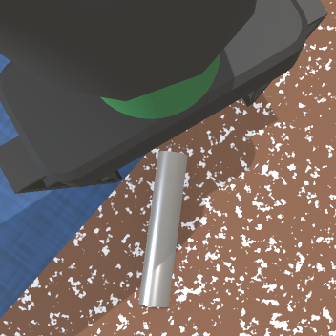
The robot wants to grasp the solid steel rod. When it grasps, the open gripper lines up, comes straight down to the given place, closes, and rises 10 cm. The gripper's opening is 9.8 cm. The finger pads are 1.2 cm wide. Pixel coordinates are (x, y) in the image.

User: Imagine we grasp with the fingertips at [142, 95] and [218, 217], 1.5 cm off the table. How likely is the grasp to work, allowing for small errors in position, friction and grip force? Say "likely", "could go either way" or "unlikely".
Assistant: unlikely
